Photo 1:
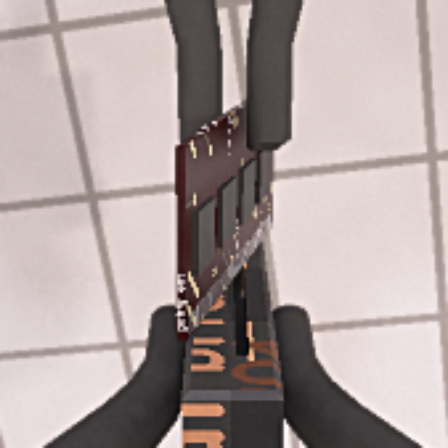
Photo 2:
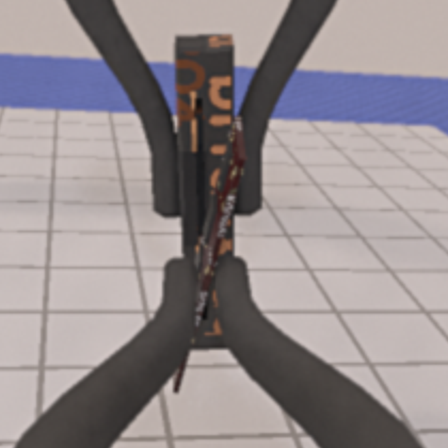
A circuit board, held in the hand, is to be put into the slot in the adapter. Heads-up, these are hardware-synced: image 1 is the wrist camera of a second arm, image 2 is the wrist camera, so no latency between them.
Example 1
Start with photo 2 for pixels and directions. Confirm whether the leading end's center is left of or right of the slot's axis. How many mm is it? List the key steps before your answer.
Leading end at [206, 228], slot at [201, 217]
Gap along the axis ≈ 0.3 mm
Pushed straight in, it lands at [206, 227]
Its miss has a component of 4.9 px right
Scale that way ≈ 3.8 px/mm
Offset = 4.9 / 3.8 = 1.3 mm
Answer: right, 1.3 mm

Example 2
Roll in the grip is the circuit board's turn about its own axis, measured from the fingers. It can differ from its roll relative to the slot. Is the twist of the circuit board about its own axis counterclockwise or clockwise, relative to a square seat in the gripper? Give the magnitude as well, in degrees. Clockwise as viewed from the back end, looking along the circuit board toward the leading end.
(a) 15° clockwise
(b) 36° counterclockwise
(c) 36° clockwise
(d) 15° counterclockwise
a

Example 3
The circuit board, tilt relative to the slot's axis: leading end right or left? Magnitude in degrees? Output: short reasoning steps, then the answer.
Leading end at [206, 228]
30 mm back along its center line: [206, 283]
If it were straight, that would be at [207, 282]
The difference has a component of 1.7 px left
At about 4.38 px/mm, that's 1.7 / 4.38 = 0.4 mm
Its back end leans asin(0.4 / 30) = 1° that way, so its leading end points right
Answer: right, 1°

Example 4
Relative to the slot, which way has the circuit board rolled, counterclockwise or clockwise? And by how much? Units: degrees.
clockwise, 15°
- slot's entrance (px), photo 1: [239, 282]
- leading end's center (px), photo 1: [231, 275]
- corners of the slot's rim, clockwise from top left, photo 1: [231, 231], [241, 231], [249, 354], [235, 354]
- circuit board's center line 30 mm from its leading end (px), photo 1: [234, 114]
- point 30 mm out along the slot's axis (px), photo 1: [240, 119]
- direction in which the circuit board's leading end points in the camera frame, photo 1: [-0.01, 0.93, 0.36]
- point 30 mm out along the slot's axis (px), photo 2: [202, 270]
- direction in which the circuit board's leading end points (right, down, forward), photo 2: [0.02, -0.45, 0.89]
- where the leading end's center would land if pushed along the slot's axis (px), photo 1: [231, 277]

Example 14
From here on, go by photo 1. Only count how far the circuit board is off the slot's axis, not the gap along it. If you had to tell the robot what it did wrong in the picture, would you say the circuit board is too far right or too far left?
I'd say it's too far left.

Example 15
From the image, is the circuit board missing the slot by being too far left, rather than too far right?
Yes
